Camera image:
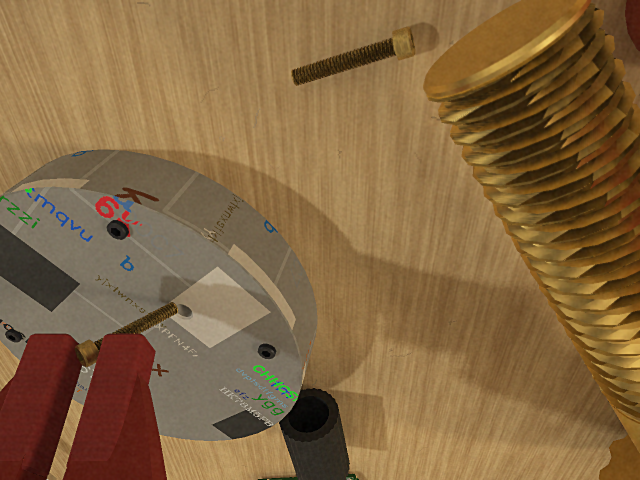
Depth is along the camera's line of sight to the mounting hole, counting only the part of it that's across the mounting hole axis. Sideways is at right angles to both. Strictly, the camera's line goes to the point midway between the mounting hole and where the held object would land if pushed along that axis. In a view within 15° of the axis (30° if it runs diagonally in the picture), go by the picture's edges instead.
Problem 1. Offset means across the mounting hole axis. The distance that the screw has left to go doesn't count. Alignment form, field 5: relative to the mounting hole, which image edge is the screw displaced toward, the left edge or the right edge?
Left edge
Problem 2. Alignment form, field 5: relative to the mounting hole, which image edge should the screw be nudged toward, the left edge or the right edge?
Right edge
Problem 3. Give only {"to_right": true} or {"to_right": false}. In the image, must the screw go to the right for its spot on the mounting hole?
{"to_right": true}
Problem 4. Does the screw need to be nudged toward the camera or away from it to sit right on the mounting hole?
Away from it
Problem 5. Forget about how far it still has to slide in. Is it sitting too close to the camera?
Yes
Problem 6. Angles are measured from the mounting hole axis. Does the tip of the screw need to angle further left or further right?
Further left
